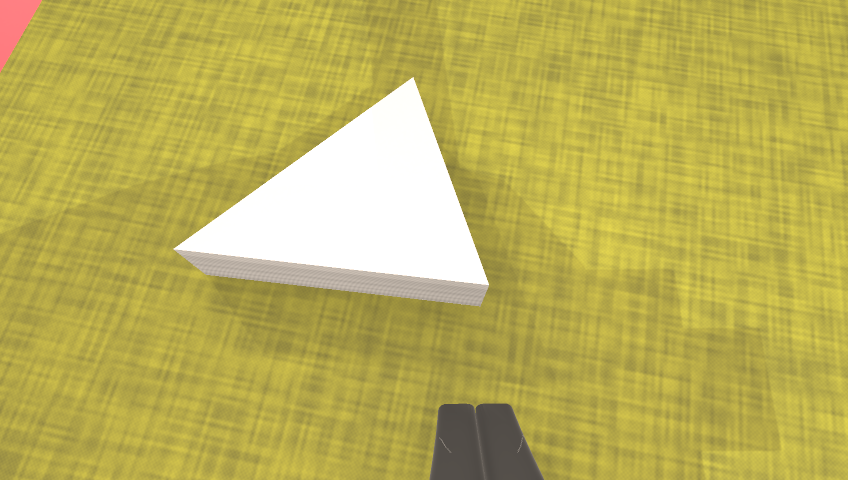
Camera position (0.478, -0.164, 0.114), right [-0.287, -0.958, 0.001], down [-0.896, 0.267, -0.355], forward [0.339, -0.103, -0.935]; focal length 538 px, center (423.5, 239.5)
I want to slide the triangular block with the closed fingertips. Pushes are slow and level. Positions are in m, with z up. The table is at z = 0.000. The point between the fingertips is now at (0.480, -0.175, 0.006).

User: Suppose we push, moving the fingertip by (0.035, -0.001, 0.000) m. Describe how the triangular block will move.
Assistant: It slides, and turns counterclockwise by about 15° (seen from above).

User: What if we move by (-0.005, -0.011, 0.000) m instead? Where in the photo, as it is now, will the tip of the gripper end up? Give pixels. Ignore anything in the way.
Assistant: (536, 423)

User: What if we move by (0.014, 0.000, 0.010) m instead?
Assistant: (456, 335)
